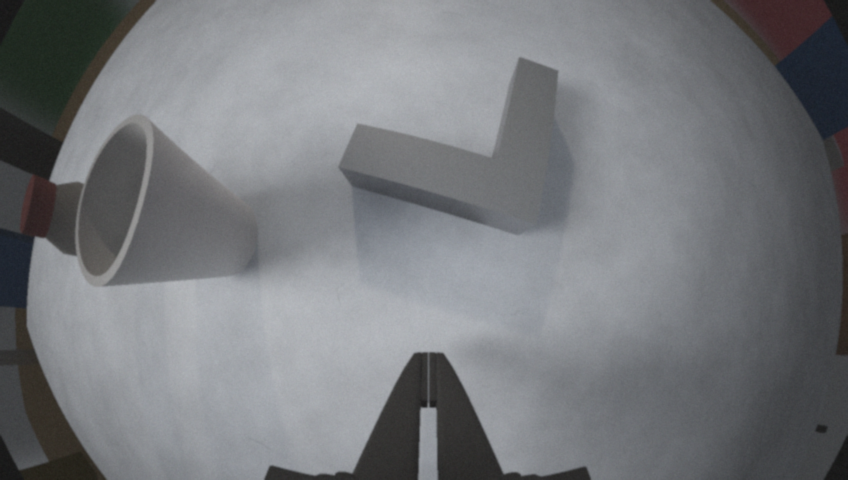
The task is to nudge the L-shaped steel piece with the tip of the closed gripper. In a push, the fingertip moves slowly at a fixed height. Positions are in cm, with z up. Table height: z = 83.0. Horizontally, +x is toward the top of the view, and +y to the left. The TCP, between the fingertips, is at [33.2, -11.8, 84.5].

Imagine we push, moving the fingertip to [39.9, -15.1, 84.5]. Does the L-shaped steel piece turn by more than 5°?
Yes.

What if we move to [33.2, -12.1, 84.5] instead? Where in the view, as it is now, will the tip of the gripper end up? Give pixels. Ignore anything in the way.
[435, 356]

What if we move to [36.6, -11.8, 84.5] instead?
[428, 272]

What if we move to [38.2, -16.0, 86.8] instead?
[549, 217]

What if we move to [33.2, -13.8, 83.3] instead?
[474, 349]
